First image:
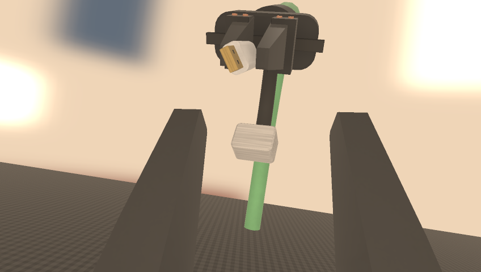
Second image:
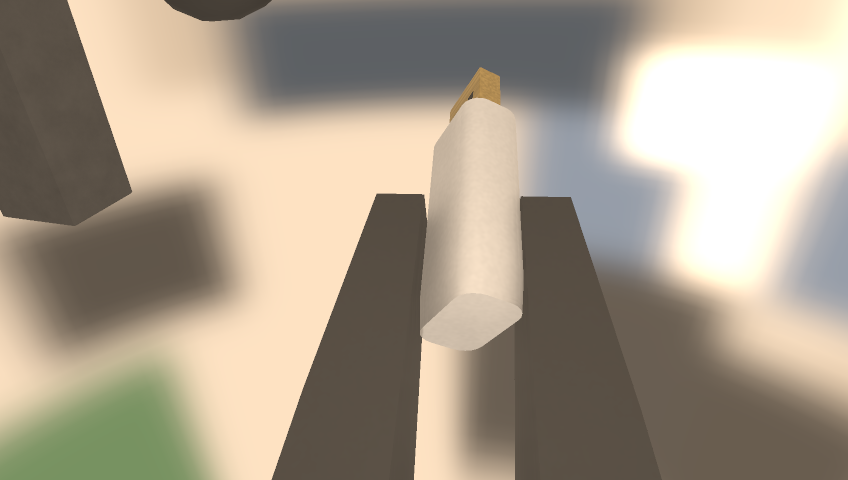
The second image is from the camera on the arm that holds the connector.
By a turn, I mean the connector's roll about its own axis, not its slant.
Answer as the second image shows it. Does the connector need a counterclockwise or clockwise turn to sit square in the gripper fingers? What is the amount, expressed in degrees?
counterclockwise, 29 deg
